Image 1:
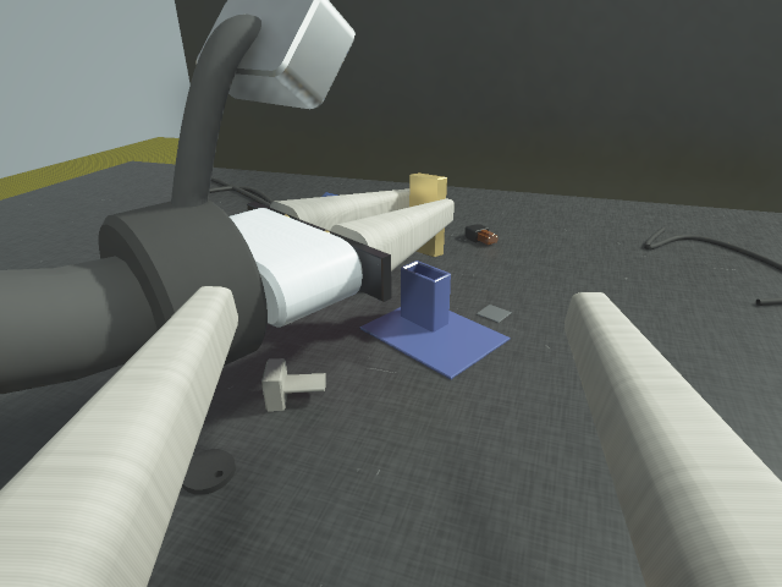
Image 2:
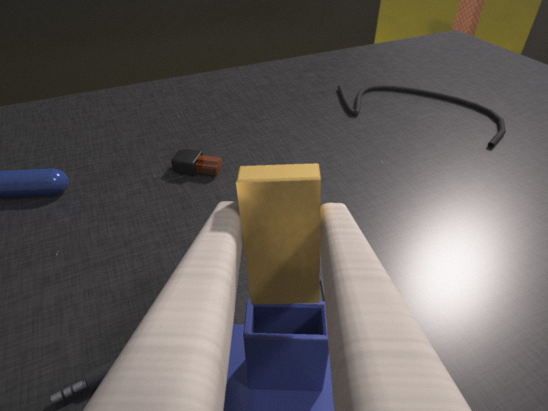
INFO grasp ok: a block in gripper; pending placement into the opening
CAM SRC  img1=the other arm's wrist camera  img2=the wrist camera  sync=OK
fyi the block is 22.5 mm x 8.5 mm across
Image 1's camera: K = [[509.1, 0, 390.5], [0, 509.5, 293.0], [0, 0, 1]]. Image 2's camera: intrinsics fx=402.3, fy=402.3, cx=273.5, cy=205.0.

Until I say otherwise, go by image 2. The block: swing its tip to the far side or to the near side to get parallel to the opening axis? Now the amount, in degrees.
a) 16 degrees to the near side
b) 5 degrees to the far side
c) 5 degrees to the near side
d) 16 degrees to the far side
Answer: b

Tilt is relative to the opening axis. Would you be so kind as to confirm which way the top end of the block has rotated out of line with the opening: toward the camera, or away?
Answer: Away

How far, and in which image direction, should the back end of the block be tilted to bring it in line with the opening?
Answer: 3° to the right

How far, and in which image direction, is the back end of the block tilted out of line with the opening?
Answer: 3° to the left

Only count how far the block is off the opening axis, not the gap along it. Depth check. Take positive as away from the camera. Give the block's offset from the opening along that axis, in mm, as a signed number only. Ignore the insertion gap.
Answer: +1.0

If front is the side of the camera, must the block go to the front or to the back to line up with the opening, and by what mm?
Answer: To the front, 1.0 mm.

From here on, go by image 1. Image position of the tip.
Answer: (425, 252)

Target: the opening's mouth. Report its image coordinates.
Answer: (425, 270)

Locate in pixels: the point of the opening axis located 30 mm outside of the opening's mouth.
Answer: (426, 226)

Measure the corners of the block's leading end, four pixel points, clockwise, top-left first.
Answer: (409, 250), (417, 247), (442, 255), (434, 257)

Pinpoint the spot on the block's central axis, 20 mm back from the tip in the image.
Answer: (426, 221)

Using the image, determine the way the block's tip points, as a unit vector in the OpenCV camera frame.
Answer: [-0.01, 0.93, 0.37]

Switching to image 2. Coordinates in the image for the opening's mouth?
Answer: (287, 318)

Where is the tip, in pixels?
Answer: (285, 295)

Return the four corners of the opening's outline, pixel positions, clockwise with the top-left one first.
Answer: (253, 304), (321, 306), (323, 333), (251, 331)

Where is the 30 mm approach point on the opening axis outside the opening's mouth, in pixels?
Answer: (289, 262)

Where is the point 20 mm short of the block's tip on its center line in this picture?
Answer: (282, 250)

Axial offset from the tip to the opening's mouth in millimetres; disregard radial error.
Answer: 12.1 mm

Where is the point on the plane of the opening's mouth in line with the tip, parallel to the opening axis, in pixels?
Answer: (284, 316)

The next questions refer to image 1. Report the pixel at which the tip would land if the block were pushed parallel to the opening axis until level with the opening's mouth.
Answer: (425, 269)

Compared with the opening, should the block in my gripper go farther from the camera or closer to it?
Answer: It should go closer to the camera.
